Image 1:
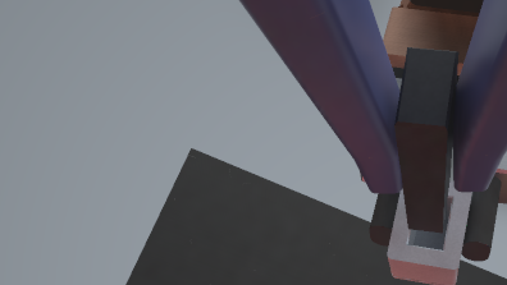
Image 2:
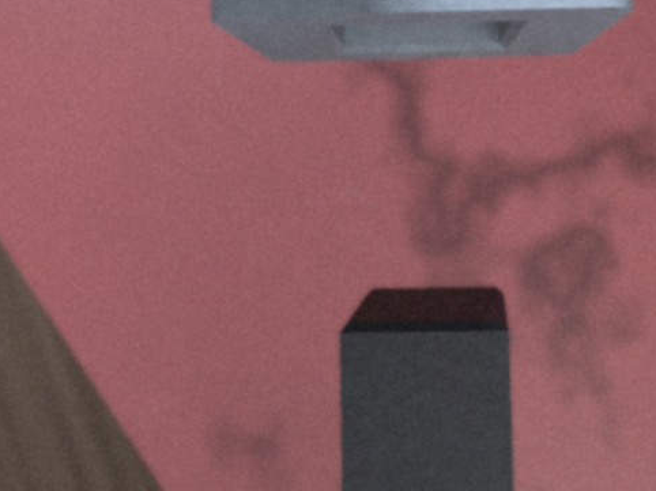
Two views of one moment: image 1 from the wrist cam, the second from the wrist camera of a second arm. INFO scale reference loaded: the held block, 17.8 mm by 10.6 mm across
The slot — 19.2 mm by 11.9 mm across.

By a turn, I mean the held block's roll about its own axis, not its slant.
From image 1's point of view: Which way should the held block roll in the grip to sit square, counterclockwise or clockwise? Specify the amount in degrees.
8° counterclockwise
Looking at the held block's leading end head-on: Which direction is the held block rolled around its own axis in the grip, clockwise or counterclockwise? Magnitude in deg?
8° counterclockwise
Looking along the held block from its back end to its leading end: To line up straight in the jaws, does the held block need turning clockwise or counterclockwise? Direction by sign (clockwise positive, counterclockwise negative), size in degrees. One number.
-8
